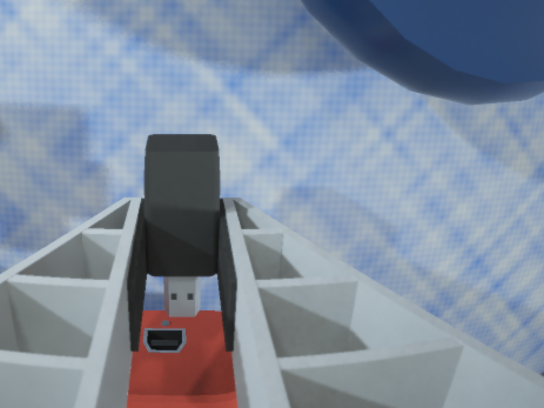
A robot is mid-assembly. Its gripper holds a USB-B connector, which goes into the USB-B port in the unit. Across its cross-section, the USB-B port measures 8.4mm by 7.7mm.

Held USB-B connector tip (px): (182, 308)
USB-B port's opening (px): (164, 340)
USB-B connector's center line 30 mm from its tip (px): (182, 186)
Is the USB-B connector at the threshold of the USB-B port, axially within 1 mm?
No
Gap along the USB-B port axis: 11.0 mm
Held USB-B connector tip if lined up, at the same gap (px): (163, 303)
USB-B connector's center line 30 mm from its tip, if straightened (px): (182, 186)
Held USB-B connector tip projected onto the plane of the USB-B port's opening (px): (182, 344)
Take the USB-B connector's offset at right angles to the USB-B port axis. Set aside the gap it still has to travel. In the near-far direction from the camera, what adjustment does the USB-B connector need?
Move it farther from the camera.
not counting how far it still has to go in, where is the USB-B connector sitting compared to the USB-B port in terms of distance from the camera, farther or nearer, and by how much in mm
nearer, 1.8 mm
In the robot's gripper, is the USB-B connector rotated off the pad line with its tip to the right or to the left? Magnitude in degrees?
0 degrees
